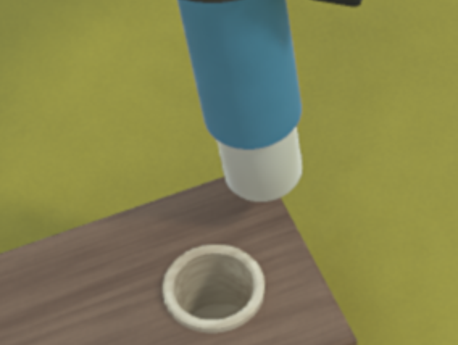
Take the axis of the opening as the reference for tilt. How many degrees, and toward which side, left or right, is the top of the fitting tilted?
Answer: 4 degrees, left

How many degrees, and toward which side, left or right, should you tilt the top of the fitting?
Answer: 4 degrees, right

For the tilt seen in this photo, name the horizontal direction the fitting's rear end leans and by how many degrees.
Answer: Left, 4°

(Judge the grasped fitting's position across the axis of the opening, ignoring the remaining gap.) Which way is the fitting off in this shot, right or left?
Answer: It's off to the right.

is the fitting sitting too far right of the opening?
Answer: yes

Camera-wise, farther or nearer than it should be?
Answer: Farther

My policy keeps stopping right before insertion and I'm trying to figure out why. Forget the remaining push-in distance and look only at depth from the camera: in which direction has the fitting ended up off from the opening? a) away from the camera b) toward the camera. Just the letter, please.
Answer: a

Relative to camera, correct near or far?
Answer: Near
